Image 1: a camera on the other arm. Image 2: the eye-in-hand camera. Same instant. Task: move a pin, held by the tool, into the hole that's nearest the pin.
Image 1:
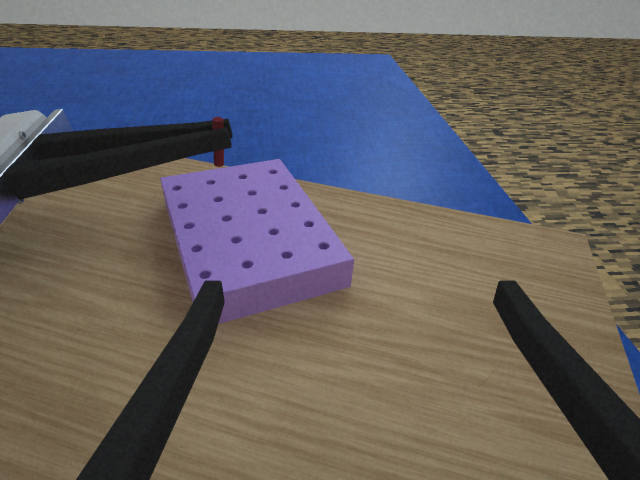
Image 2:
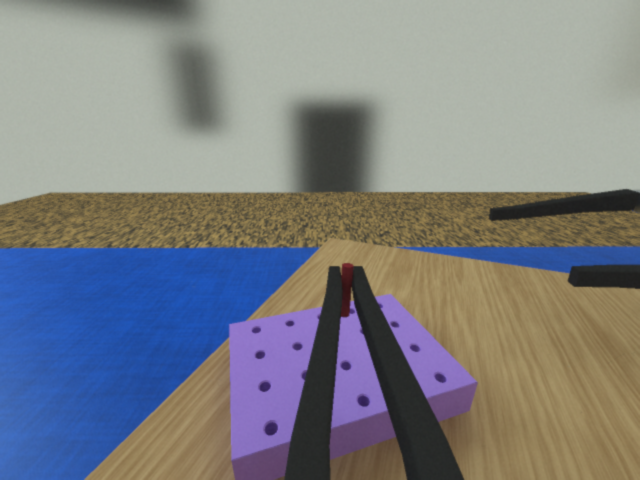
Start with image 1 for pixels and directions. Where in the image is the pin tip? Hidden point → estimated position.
(218, 164)
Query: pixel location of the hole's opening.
(226, 217)
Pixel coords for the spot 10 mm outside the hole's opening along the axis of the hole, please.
(225, 205)
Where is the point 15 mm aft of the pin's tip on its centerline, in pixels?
(218, 141)
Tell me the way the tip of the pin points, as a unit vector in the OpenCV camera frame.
[-0.13, 0.76, 0.64]
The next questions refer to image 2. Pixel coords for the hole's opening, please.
(346, 365)
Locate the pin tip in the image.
(344, 314)
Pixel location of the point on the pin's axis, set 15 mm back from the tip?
(345, 289)
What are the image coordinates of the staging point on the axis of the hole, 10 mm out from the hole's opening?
(346, 352)
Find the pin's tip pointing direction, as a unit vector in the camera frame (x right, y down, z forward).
[-0.04, 0.95, 0.30]
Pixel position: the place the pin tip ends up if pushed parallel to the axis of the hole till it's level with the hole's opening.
(341, 367)
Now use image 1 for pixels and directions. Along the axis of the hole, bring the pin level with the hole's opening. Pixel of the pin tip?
(224, 215)
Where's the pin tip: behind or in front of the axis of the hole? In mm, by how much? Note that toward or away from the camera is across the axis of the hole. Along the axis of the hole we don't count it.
behind, 2.8 mm
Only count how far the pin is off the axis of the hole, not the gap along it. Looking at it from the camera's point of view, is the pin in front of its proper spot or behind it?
behind
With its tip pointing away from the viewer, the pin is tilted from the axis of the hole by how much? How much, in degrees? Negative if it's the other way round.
3
